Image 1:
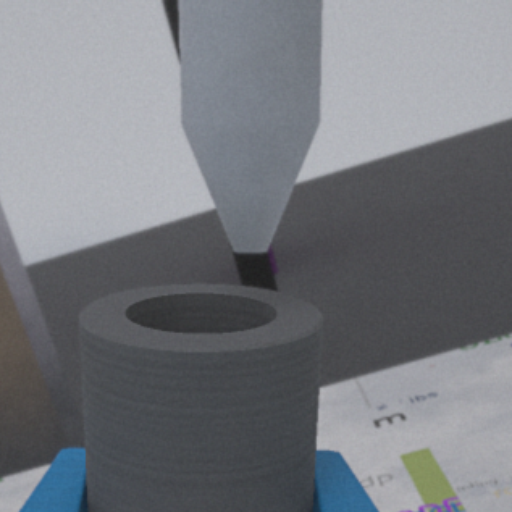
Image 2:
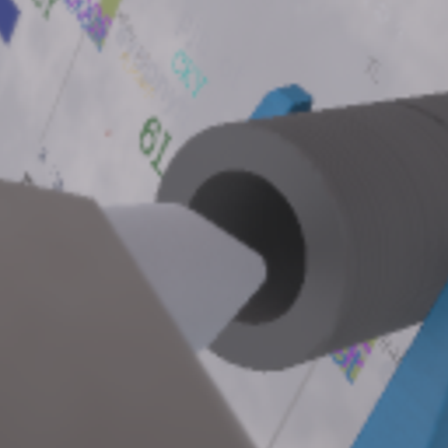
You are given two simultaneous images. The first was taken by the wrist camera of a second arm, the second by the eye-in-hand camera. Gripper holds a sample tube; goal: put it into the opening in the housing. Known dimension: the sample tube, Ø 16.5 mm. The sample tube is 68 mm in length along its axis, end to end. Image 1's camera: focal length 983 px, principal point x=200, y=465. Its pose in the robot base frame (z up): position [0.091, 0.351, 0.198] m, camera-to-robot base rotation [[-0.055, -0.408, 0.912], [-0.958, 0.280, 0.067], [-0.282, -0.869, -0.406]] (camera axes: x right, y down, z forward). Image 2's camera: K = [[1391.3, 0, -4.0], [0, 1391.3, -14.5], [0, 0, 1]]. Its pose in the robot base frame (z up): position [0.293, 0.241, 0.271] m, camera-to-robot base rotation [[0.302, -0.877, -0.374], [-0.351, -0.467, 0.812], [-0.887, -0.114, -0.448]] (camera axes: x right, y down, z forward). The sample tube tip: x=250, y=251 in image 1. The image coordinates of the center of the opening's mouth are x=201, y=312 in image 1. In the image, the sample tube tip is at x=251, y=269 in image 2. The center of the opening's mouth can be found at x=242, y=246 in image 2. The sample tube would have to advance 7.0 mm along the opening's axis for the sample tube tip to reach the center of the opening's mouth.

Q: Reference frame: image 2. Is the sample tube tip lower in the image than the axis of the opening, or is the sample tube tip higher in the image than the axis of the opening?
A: lower
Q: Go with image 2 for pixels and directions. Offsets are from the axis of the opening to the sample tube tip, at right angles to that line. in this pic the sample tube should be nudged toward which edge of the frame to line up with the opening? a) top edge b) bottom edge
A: a
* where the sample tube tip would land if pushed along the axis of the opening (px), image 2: x=287, y=260
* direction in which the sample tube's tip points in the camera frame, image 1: [0.02, 0.95, 0.32]
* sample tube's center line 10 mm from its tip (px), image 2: x=196, y=276
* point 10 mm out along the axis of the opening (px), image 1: x=201, y=230
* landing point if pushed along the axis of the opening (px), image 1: x=249, y=306
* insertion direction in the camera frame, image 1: [-0.01, 0.91, 0.41]
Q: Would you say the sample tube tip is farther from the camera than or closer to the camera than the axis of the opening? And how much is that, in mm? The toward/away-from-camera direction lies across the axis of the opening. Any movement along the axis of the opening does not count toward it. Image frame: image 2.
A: 6.2 mm closer
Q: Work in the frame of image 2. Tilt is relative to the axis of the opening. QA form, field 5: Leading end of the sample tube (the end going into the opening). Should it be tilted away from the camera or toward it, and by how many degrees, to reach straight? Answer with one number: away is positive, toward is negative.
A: -3°
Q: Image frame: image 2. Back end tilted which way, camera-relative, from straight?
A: Toward the camera.
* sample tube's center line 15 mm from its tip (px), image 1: x=250, y=123
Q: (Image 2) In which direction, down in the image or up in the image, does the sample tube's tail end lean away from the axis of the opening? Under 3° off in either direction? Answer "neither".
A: up
